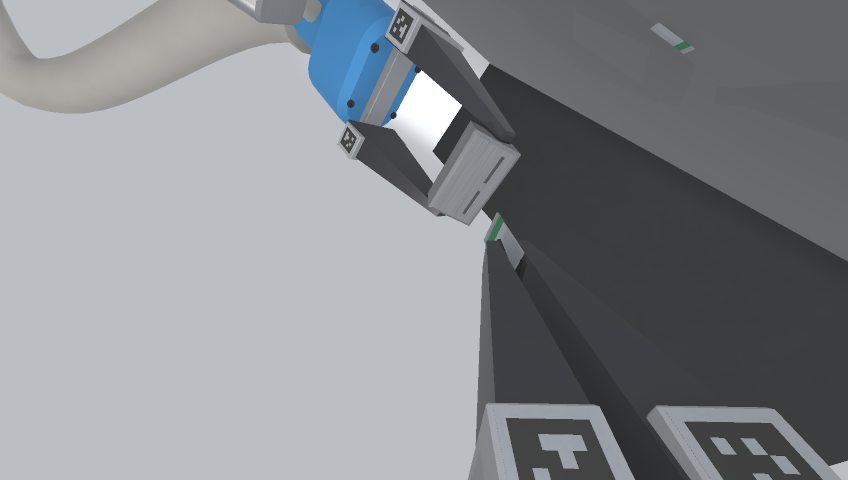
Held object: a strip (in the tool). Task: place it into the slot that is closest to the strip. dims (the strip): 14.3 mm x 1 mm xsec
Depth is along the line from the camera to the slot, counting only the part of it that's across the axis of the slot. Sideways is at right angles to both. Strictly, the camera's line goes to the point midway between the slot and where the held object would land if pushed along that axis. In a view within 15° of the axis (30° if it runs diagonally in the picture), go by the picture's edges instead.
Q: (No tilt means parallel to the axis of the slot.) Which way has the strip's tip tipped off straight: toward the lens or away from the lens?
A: Away from the lens, by 4.8°.
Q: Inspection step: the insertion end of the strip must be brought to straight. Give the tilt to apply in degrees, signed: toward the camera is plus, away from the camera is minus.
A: 4.8°
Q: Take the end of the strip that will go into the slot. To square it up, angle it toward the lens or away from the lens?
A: Toward the lens
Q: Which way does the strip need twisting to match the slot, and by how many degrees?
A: Clockwise, 10.5°
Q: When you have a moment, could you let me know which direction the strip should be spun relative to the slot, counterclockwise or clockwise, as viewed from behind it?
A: Clockwise
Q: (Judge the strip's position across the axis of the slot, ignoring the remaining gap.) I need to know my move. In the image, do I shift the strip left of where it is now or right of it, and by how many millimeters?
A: Left of it, 5.2 mm
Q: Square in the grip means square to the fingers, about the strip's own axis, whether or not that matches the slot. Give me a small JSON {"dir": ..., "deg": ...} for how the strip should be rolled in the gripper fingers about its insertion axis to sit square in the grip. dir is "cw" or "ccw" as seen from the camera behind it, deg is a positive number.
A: {"dir": "ccw", "deg": 17.7}
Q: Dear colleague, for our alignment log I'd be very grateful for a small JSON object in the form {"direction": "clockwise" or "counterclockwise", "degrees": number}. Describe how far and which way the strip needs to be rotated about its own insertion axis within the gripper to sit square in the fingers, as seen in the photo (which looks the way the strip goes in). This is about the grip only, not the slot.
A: {"direction": "counterclockwise", "degrees": 17.7}
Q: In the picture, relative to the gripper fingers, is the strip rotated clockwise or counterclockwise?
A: It's rotated clockwise.
